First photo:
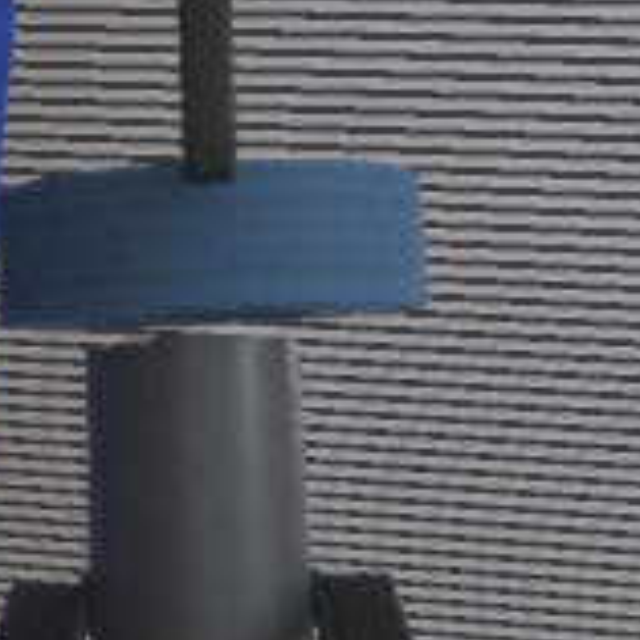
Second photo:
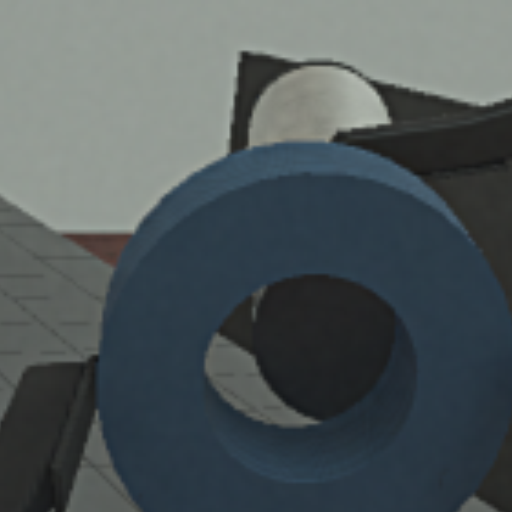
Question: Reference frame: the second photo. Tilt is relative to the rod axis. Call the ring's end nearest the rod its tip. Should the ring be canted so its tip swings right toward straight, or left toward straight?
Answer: Right
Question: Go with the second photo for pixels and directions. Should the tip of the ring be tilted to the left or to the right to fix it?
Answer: The tip should be tilted to the right.
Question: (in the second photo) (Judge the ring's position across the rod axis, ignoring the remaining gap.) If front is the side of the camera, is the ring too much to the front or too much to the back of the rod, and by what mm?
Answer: Too much to the front, 2.3 mm.
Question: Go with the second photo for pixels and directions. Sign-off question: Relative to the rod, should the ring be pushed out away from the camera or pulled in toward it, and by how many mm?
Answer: Out away from the camera, 2.3 mm
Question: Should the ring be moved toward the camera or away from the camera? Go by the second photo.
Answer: away from the camera
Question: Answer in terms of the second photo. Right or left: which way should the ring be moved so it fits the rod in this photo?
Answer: right
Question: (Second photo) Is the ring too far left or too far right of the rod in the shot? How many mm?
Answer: Left, 4.8 mm
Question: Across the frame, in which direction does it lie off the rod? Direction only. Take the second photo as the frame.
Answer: left
